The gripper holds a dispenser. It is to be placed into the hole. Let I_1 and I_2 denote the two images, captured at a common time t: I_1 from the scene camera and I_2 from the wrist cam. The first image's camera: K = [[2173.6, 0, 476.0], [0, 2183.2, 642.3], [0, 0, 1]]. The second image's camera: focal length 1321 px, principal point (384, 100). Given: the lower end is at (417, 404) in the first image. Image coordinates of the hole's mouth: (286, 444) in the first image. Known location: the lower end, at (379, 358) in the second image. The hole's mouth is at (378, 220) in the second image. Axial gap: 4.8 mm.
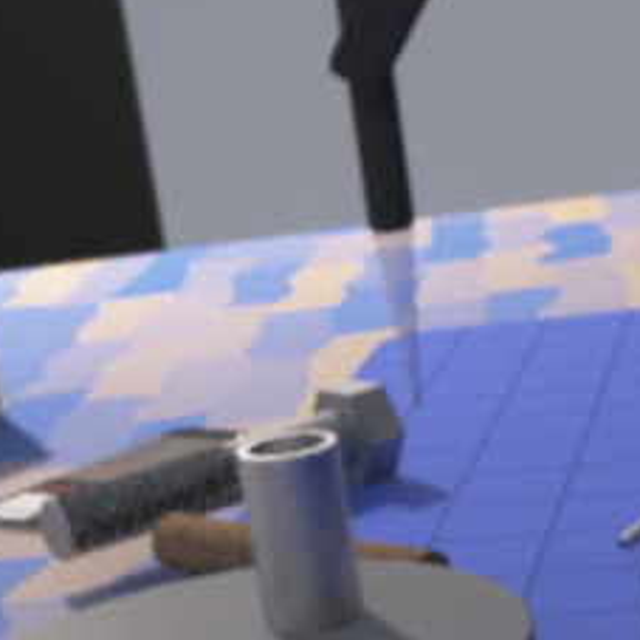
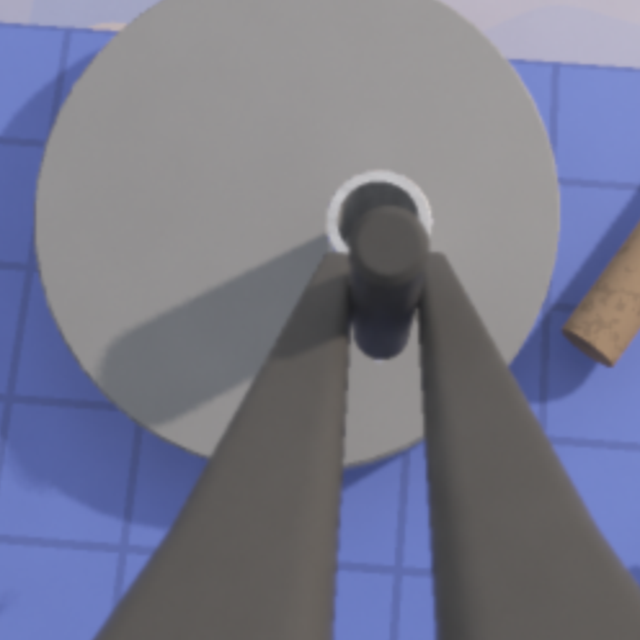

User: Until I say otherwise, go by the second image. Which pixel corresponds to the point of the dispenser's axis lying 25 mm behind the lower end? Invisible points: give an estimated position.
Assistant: (380, 339)
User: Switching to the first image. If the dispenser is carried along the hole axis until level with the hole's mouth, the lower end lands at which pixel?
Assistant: (421, 429)
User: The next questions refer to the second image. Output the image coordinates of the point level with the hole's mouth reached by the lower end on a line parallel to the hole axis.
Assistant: (379, 362)
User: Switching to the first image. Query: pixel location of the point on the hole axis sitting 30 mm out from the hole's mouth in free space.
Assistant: (260, 286)
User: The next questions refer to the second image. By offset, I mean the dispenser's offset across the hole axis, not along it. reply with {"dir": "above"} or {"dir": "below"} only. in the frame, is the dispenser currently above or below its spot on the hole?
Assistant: {"dir": "below"}
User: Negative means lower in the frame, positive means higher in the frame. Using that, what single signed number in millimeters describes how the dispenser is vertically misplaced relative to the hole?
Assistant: -25.7 mm
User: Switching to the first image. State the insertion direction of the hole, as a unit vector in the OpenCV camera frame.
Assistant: [0.13, 0.93, 0.34]
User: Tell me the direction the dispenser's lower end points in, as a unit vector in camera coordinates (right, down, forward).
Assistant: [0.13, 0.94, 0.32]
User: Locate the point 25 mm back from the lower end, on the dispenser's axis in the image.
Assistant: (398, 271)
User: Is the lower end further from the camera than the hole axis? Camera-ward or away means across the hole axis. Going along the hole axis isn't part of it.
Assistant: No
